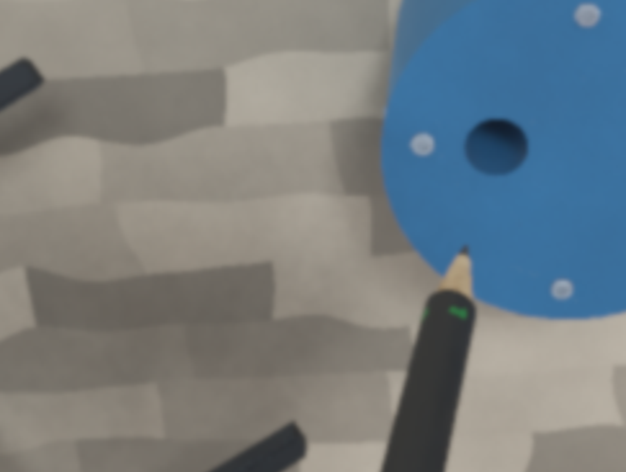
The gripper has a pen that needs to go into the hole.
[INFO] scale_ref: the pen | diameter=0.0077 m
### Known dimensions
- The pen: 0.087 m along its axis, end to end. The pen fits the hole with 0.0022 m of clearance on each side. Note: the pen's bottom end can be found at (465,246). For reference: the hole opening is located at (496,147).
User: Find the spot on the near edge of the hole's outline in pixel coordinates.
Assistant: (495,118)
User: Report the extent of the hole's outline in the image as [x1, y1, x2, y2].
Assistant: [464, 118, 528, 175]
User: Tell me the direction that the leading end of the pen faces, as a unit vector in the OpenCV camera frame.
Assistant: [0.18, -0.44, 0.88]
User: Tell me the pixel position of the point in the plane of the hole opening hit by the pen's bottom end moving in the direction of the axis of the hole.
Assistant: (464,135)
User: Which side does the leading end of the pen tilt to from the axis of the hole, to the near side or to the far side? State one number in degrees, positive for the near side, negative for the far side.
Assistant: +3
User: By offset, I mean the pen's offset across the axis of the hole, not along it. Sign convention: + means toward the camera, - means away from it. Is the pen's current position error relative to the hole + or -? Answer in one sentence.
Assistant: The error is +.
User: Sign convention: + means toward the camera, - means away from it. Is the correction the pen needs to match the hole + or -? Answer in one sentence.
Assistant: The correction is -.
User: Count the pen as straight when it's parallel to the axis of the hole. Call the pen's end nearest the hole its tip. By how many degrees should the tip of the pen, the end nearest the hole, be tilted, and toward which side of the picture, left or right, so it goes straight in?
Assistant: 8° to the left
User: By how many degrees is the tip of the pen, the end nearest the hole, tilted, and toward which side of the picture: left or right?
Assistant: 8° to the right
